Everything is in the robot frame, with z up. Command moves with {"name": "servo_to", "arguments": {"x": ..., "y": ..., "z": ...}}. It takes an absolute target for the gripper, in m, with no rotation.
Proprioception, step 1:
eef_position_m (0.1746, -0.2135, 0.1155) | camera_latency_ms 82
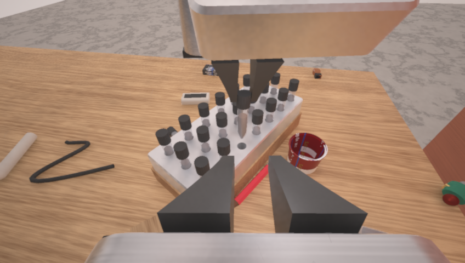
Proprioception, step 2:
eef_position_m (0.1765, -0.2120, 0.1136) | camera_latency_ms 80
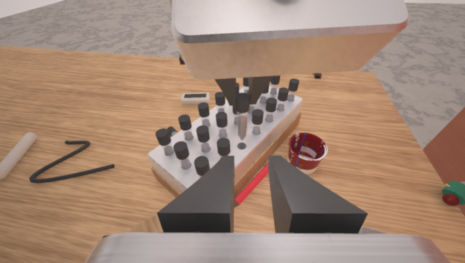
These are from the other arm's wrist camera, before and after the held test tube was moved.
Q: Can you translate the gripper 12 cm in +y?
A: {"name": "servo_to", "arguments": {"x": 0.1765, "y": -0.0920, "z": 0.1136}}
